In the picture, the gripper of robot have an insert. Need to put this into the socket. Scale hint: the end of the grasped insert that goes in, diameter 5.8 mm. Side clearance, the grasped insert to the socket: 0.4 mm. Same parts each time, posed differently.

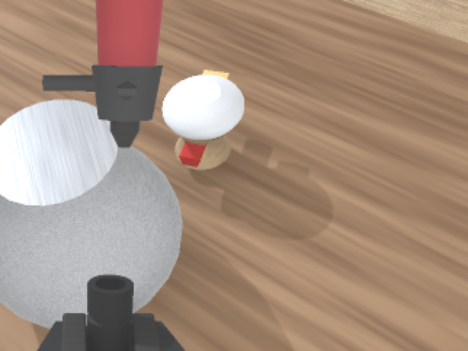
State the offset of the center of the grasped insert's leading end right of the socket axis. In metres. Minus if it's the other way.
0.002
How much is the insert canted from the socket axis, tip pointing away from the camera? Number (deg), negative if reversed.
-2.0
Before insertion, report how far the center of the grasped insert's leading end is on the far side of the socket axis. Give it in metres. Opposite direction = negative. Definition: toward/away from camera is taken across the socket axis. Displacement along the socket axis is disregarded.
0.002
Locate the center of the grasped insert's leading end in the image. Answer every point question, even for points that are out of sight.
(124,146)
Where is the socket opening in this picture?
(110,283)
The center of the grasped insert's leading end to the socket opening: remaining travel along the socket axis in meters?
0.028 m

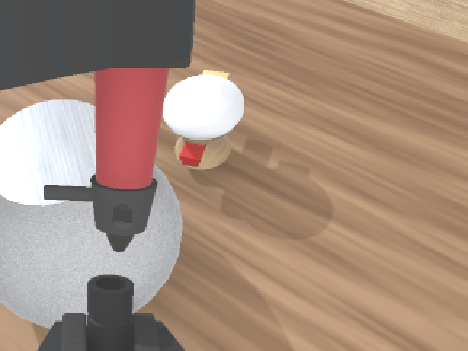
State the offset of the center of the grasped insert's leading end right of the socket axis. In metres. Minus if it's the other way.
0.001
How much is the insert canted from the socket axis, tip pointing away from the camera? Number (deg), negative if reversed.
4.1
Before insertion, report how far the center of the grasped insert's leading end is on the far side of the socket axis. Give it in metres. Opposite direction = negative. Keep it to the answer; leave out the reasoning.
0.001
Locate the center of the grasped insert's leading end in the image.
(118,249)
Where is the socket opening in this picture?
(110,283)
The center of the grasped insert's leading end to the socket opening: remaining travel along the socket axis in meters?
0.007 m

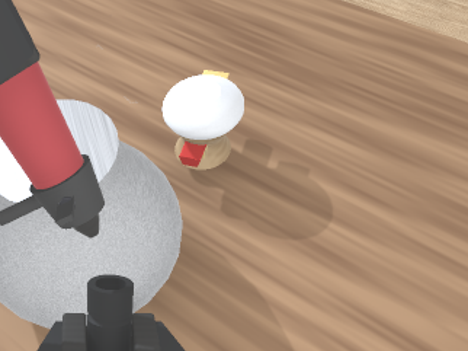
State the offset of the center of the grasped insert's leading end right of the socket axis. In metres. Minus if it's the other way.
-0.004
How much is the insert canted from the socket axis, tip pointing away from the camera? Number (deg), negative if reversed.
9.1
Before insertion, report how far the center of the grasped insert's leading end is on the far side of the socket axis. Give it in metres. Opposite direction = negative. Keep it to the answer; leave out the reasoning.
0.001
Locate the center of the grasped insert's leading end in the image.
(93,234)
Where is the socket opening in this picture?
(110,283)
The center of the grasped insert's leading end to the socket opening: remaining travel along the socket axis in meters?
0.011 m

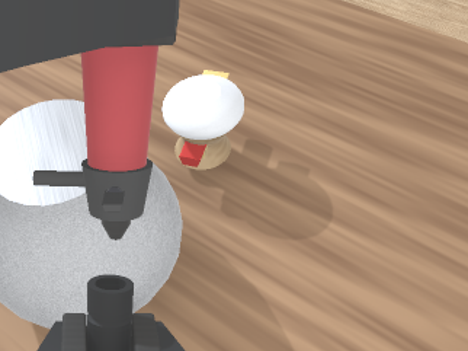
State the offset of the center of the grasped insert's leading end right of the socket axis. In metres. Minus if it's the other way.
0.001
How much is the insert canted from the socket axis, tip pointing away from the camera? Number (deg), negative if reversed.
3.2
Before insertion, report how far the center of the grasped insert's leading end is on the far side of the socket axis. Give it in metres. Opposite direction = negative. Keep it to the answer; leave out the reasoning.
-0.004
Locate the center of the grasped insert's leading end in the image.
(115,237)
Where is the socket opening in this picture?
(110,283)
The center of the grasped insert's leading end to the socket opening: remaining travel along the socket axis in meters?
0.012 m
